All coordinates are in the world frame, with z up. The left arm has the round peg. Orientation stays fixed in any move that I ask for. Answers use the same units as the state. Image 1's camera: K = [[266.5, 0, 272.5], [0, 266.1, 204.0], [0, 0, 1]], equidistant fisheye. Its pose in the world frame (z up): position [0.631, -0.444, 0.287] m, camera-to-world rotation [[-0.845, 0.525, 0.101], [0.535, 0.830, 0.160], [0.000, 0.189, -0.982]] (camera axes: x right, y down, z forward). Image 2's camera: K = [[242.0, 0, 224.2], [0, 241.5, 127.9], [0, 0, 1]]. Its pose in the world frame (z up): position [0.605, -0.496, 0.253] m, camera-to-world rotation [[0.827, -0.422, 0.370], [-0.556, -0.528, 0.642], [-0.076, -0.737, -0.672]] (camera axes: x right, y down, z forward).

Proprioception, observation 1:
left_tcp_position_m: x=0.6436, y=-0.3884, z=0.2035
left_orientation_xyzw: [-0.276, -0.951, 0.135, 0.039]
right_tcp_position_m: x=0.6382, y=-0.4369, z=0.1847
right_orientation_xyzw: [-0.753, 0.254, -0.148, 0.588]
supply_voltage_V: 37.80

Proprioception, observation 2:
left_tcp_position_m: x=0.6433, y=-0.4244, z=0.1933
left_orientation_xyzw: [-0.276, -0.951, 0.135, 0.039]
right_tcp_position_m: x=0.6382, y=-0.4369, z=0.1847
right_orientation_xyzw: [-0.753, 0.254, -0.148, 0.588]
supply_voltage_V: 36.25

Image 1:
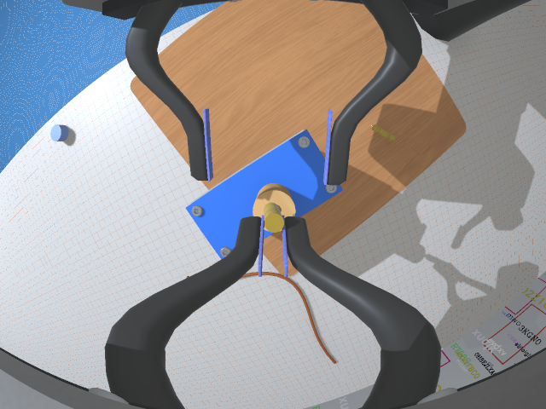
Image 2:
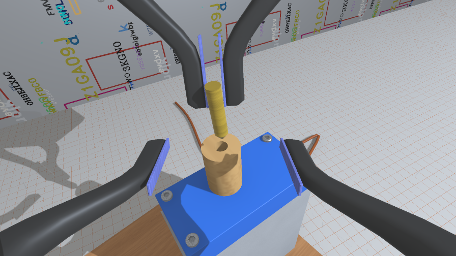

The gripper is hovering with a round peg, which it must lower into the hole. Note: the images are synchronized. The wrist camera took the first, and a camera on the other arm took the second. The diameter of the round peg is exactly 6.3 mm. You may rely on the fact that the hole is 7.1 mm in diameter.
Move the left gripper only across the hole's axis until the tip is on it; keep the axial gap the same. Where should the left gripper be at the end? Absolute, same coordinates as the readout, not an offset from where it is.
x=0.6438, y=-0.4209, z=0.1933
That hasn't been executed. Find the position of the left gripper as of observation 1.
x=0.6436, y=-0.3884, z=0.2035
